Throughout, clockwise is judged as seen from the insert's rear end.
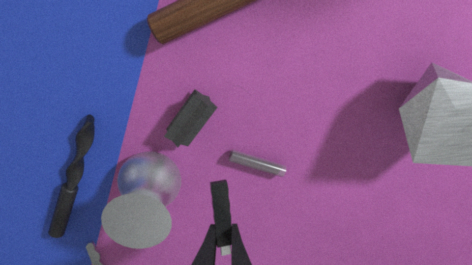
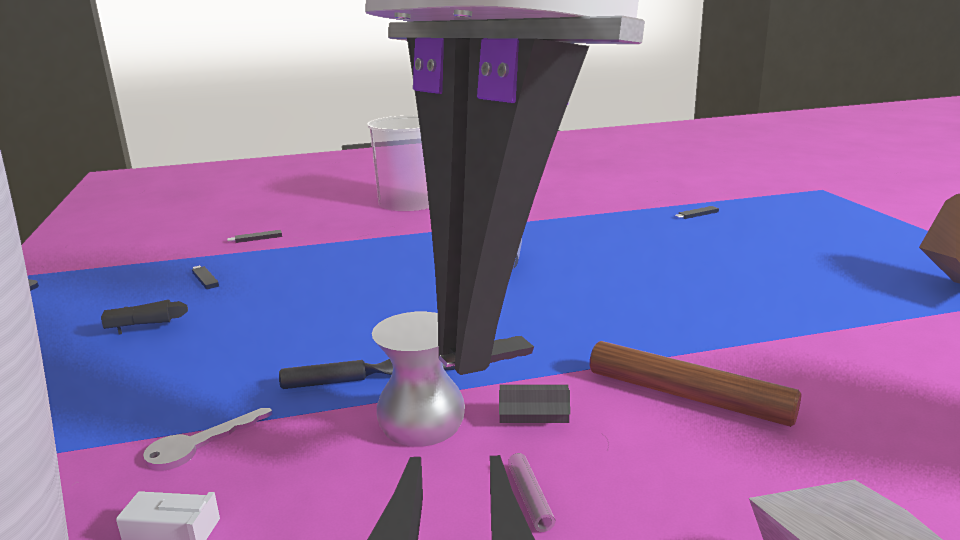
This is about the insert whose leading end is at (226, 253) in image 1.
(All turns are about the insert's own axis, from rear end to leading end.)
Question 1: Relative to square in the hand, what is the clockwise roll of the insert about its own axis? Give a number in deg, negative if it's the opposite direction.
-13
